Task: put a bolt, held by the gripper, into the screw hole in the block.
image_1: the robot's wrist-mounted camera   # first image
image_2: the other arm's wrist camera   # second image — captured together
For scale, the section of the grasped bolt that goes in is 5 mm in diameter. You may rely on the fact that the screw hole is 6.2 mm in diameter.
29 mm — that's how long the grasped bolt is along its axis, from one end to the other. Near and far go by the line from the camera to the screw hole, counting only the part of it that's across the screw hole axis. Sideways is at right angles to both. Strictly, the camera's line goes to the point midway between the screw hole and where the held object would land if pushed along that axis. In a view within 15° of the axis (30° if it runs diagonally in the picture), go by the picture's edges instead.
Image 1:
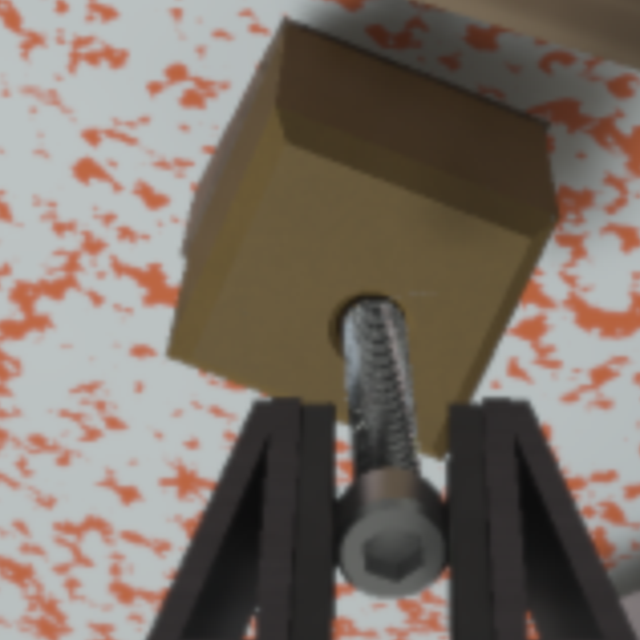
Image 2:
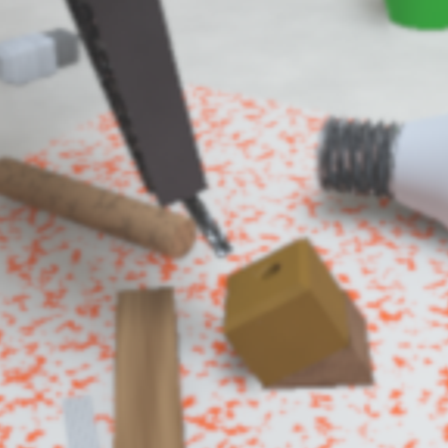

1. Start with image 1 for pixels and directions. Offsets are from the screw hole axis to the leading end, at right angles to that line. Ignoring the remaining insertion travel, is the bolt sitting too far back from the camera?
No.
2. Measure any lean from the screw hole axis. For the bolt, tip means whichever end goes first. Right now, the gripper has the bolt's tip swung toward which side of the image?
Left
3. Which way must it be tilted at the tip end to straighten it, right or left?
right
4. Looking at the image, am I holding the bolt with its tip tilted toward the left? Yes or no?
Yes
